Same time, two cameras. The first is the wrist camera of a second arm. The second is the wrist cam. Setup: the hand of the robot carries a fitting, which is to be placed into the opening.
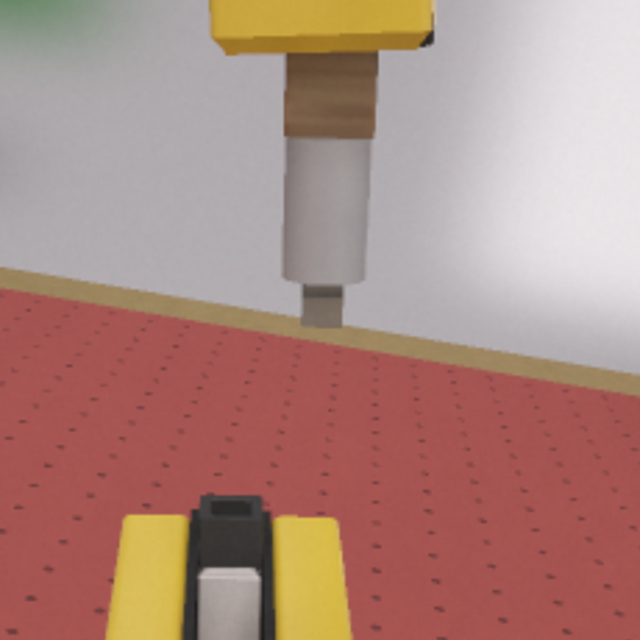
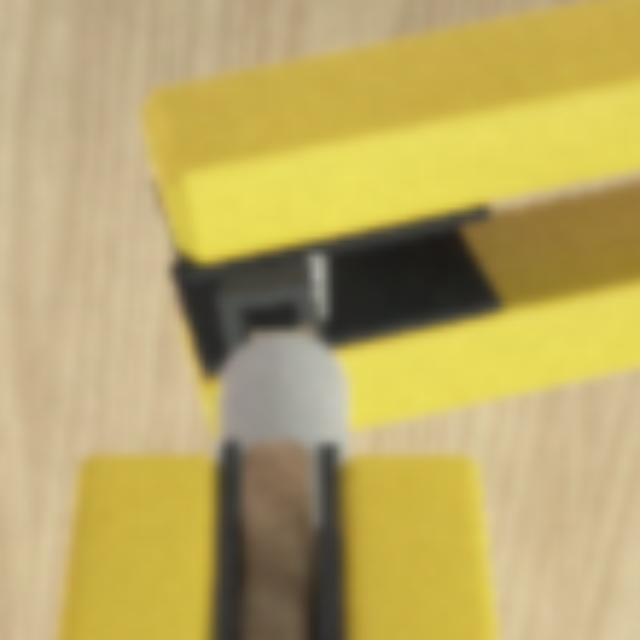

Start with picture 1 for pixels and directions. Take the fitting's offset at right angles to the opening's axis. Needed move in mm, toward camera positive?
-2.8 mm
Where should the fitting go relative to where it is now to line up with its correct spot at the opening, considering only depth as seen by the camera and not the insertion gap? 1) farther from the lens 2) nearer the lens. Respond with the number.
1
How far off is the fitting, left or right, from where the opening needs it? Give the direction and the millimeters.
11.1 mm right
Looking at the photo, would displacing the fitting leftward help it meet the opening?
Yes
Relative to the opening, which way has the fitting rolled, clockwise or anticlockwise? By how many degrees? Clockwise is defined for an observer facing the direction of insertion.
Clockwise, 4 degrees
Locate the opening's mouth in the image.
(231, 507)
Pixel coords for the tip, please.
(321, 323)
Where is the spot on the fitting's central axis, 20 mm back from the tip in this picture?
(327, 161)
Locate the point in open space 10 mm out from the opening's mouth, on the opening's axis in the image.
(232, 436)
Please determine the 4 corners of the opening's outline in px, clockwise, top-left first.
(211, 499), (250, 499), (251, 515), (210, 514)
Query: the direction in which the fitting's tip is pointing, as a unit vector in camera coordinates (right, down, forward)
[-0.02, 0.95, 0.32]
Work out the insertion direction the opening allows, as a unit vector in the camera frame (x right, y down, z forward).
[-0.02, 0.95, 0.32]
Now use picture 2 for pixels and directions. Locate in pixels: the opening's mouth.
(271, 332)
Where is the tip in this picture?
(285, 357)
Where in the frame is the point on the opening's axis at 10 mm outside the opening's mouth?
(269, 384)
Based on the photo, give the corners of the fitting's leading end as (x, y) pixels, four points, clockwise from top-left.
(251, 331), (314, 327), (318, 383), (256, 387)
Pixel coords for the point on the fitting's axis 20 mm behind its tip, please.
(282, 484)
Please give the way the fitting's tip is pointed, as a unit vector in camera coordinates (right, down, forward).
[-0.03, -0.42, 0.90]
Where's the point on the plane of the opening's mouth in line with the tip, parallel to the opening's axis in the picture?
(288, 219)
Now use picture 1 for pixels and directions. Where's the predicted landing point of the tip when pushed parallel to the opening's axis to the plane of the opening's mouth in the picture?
(314, 517)
